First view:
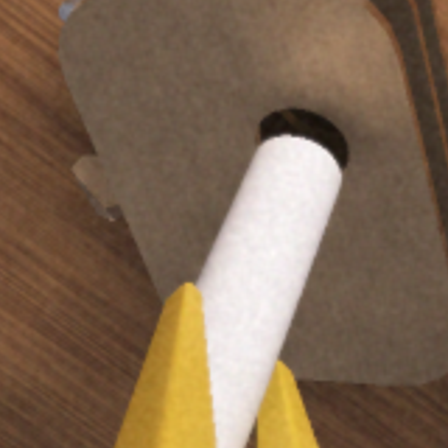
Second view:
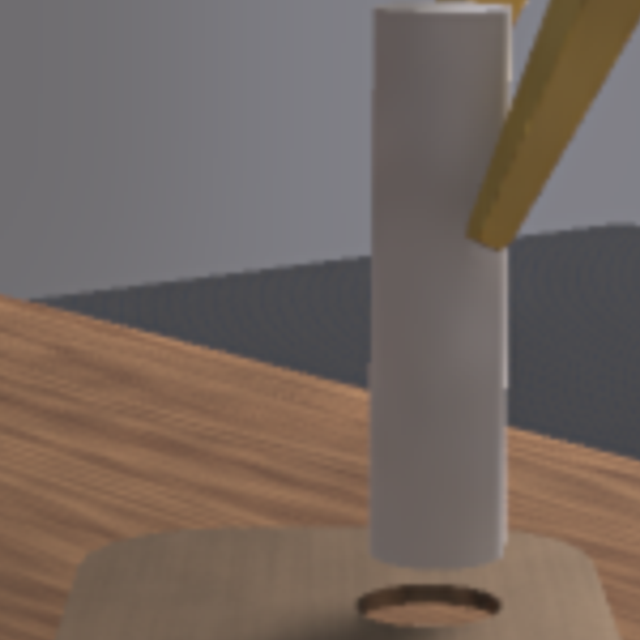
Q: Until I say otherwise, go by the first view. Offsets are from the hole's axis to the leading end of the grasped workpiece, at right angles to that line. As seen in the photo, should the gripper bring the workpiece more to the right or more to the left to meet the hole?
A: It should bring it more to the left.
